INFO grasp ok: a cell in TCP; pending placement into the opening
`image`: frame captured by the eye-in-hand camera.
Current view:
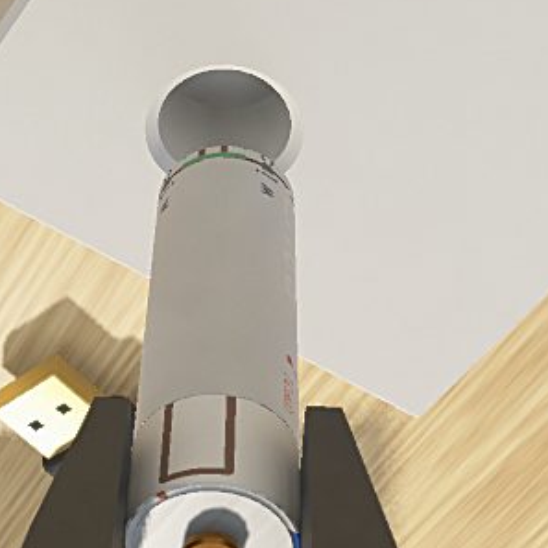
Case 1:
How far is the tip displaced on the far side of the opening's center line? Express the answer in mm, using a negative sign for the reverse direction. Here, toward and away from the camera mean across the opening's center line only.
-2.5
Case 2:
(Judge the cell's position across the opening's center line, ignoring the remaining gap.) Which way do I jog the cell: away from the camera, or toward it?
away
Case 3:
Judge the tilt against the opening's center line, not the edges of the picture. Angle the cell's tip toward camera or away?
toward
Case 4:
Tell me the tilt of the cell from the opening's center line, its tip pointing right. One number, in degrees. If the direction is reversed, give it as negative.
0
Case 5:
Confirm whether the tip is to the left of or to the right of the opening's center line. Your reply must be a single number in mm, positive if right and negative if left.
+0.6
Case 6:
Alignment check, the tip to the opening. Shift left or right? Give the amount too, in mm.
left, 0.6 mm
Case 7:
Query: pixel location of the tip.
(226, 201)
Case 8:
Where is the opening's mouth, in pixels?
(224, 132)
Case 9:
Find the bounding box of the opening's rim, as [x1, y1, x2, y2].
[157, 75, 291, 186]
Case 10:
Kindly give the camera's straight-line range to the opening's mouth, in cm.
18.6 cm
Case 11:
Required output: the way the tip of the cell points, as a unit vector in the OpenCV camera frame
[0.04, -0.55, 0.83]
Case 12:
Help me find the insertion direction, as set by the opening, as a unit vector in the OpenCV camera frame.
[0.04, -0.60, 0.80]
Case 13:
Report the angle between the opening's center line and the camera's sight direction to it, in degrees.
34 degrees
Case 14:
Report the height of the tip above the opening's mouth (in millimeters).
16.6 mm
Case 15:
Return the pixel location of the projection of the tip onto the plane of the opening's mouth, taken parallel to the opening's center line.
(229, 114)
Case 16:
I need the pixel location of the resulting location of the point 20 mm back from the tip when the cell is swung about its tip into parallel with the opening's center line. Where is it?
(221, 327)
